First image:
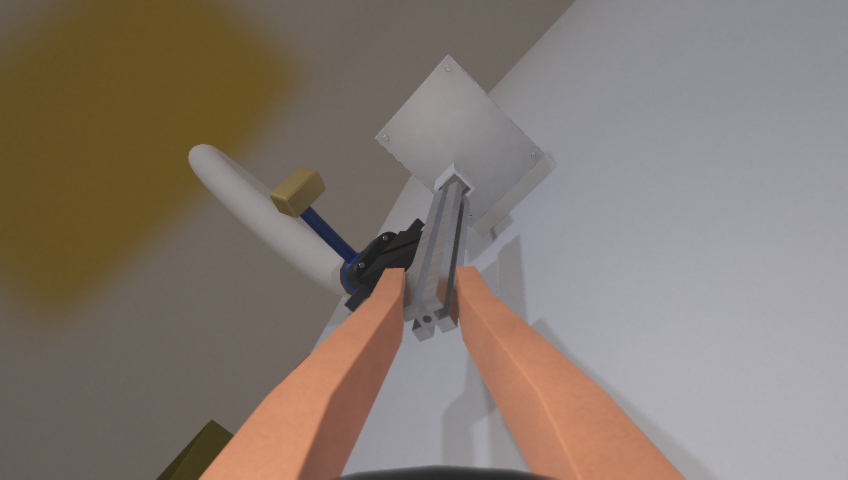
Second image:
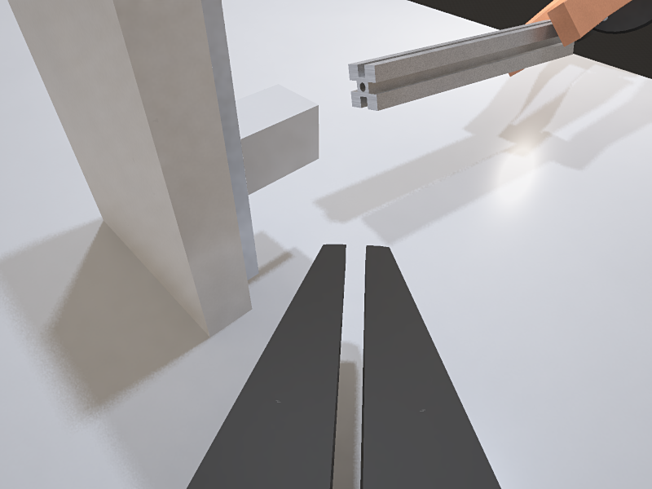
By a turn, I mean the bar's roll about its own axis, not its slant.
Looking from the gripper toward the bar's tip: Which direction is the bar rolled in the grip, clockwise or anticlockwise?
Anticlockwise
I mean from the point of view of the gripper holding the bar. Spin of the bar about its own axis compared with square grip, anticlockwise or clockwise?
Anticlockwise
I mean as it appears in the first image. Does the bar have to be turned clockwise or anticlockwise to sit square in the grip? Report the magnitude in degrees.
Clockwise, 29°
